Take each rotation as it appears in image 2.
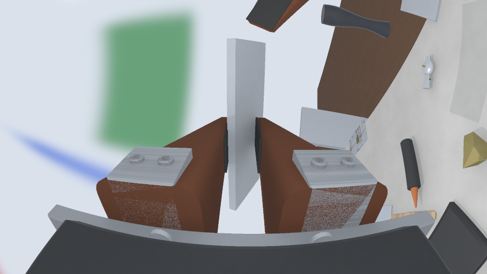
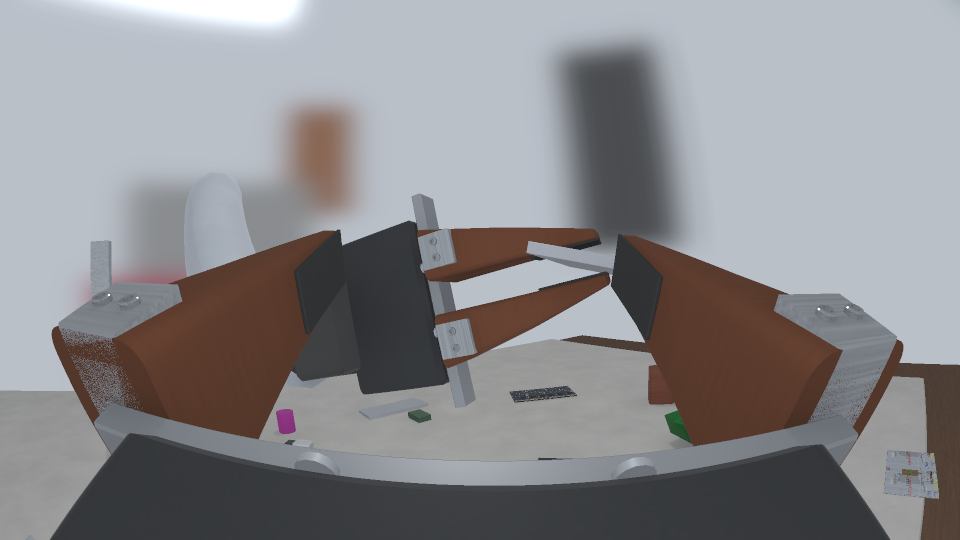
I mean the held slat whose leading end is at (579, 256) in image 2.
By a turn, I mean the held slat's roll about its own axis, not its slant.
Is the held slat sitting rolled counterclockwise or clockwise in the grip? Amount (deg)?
clockwise, 24.9°

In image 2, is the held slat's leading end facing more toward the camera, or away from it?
toward
